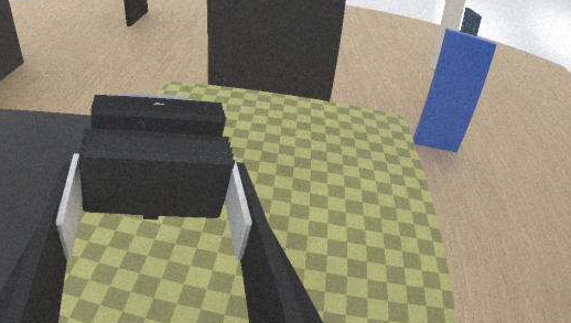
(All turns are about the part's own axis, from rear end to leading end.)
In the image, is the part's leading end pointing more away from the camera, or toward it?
Away
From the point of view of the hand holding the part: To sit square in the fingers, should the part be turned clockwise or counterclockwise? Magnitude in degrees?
Counterclockwise, 4°
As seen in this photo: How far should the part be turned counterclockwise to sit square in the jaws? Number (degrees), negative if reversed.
4
